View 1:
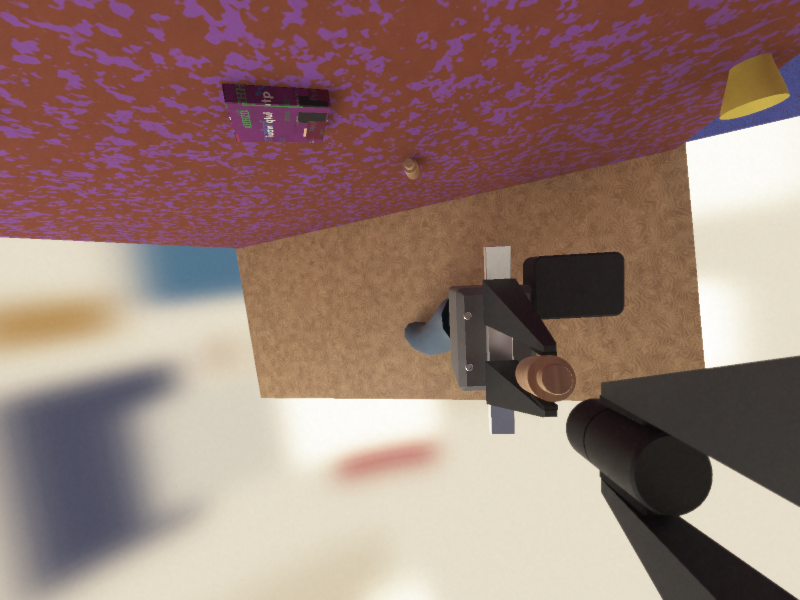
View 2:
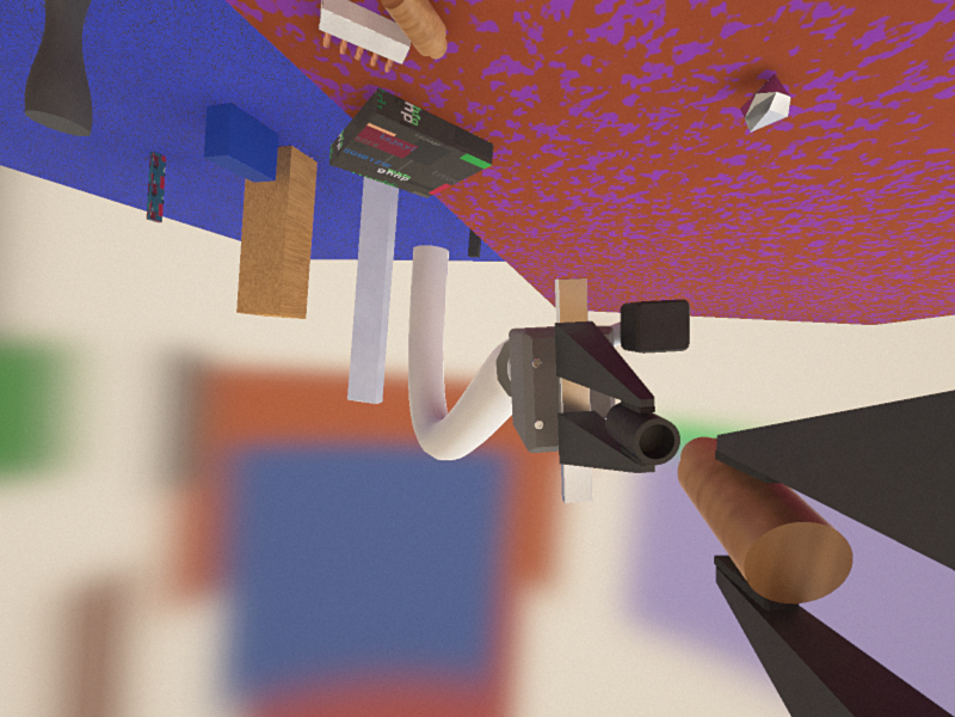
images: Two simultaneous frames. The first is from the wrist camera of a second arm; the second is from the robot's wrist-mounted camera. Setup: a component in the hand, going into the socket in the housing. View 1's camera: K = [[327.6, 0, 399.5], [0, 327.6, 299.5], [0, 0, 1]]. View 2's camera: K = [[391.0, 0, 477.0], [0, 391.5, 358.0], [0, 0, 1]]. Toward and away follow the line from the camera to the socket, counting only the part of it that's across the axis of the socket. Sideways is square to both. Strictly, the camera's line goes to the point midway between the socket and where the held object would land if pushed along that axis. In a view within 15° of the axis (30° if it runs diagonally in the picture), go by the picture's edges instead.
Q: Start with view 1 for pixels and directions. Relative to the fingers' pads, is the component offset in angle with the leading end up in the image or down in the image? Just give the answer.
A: Up
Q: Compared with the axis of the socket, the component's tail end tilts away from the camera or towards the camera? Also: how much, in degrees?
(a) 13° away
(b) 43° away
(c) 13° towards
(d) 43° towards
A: a
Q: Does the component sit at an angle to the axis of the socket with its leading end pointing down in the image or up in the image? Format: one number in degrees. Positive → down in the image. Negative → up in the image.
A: -3
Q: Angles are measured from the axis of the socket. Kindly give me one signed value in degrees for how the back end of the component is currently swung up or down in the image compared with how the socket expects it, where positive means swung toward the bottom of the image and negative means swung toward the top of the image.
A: +3°
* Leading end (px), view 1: (557, 379)
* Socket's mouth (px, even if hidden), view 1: (595, 428)
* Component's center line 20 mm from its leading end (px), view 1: (542, 376)
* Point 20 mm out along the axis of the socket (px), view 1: (558, 406)
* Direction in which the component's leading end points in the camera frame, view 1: [-0.17, -0.17, -0.97]
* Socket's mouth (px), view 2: (657, 442)
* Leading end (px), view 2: (701, 455)
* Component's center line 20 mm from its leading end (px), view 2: (747, 506)
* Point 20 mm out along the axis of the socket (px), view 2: (695, 467)
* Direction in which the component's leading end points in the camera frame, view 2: [0.10, -0.27, 0.96]
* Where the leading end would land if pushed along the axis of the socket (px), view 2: (646, 422)
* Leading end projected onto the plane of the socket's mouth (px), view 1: (609, 402)
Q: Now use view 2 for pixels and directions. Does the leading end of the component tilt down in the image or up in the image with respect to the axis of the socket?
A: Up
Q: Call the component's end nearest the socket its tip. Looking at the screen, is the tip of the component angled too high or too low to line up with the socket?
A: Too high
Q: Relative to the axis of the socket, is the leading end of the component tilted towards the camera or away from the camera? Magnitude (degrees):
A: 3° away
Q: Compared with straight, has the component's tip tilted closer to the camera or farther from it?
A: Farther from the camera.
